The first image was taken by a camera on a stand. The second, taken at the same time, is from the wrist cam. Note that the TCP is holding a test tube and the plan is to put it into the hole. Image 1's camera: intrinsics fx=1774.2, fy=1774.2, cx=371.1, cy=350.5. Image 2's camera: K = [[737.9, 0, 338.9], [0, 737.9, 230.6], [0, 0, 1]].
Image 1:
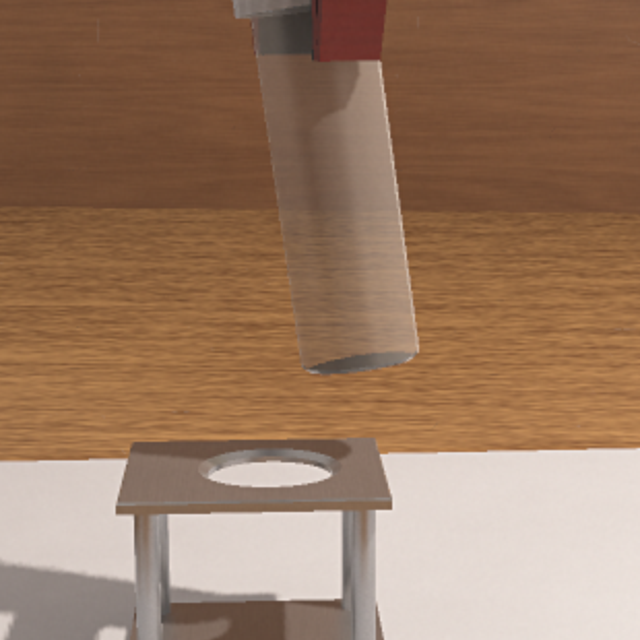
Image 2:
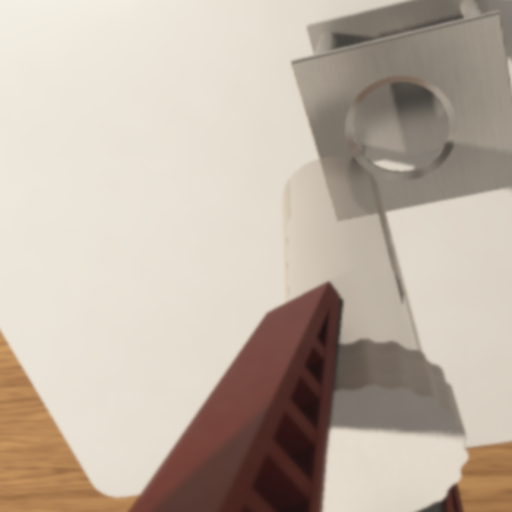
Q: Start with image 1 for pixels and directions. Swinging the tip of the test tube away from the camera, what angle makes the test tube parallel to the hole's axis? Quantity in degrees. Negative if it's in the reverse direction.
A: 3
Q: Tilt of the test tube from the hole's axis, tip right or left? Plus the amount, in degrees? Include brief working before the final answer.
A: Tip at [361, 363]
50 mm back along its center line: [328, 128]
If it were straight, that would be at [360, 126]
The difference has a component of 32.3 px left
At about 4.81 px/mm, that's 32.3 / 4.81 = 6.7 mm
Its tail end leans asin(6.7 / 50) = 8° that way, so its tip points right
=> 8° right
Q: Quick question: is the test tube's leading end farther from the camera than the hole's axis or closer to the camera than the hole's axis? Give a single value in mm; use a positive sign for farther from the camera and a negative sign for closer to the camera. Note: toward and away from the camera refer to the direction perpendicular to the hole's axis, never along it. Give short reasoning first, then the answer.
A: Image 1: tip at [361, 363], hole at [270, 467]
Image 2: tip at [331, 200], hole at [400, 130]
Let g be the gap along the axis, d the offset away from image 1's camera, and s the offset to the right in image 1
s ≈ 19.4 mm
In image 1 it looks 21.8 mm out along the axis: 0.96 g + 0.27 d - 0.01 s = 21.8
In image 2 it looks 17.3 mm out along the axis: 0.36 g + 0.92 d + 0.16 s = 17.3
Solving: g = 20.9 mm, d = 7.3 mm
=> 7.3
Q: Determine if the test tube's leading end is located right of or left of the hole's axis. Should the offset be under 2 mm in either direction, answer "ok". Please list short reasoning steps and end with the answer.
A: Tip at [361, 363], hole at [270, 467]
Gap along the axis ≈ 20.7 mm
Pushed straight in, it lands at [361, 457]
Its miss has a component of 91.2 px right
Scale that way ≈ 4.7 px/mm
Offset = 91.2 / 4.7 = 19.4 mm
=> Right
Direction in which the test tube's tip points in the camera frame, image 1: [0.14, 0.98, 0.15]
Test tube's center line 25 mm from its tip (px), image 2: [338, 253]
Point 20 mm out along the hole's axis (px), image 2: [401, 160]
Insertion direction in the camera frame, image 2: [0.07, -0.49, 0.87]
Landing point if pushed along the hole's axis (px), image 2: [336, 167]
